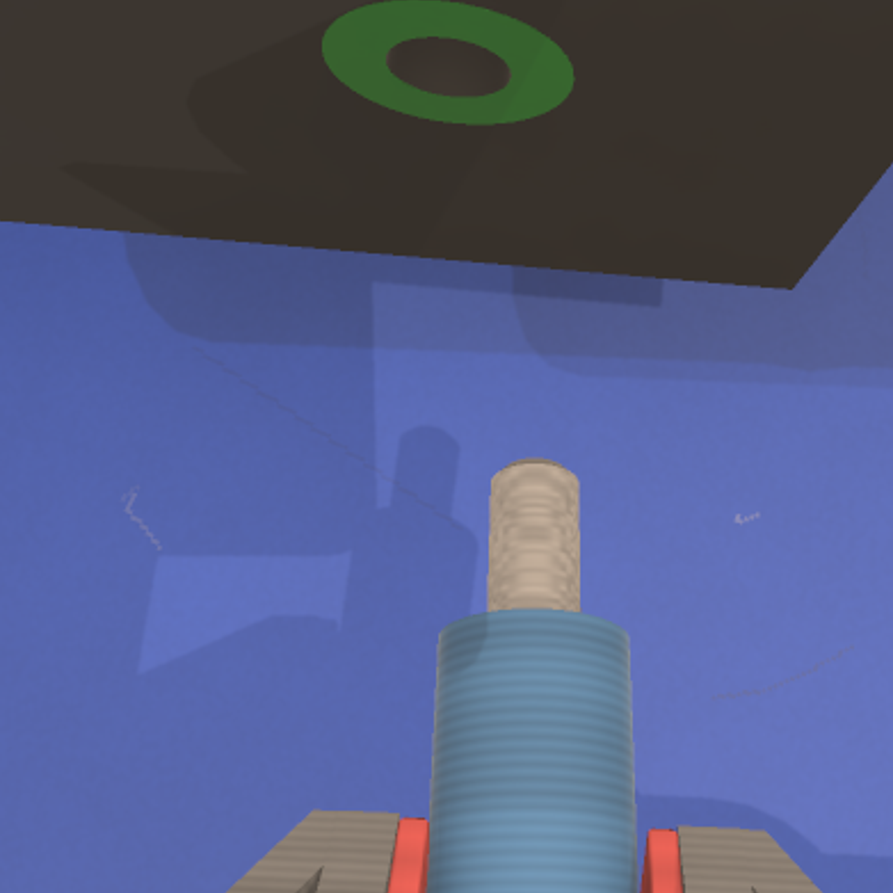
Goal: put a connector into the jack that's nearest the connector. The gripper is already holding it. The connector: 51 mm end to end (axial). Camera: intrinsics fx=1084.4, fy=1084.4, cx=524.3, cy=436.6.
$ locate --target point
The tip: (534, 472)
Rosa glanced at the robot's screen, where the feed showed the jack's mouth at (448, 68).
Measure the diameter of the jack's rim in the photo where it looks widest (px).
126
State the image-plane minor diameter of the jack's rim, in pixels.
59
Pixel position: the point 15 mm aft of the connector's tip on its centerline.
(533, 710)
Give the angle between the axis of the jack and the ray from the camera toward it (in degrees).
64
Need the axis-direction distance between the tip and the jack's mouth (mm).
16.4
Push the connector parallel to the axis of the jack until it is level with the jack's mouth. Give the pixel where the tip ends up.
(559, 221)
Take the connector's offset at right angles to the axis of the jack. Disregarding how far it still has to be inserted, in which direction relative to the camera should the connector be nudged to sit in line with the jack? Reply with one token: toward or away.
toward
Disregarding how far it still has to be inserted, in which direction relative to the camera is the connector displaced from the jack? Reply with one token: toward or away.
away
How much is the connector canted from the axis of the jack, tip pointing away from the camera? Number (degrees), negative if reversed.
21
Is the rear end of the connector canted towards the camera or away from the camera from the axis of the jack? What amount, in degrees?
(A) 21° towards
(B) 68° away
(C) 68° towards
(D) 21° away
A
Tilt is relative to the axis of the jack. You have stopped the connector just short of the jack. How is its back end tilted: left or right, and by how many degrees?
Right, 4°
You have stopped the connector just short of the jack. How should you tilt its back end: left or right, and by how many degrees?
Left, 4°
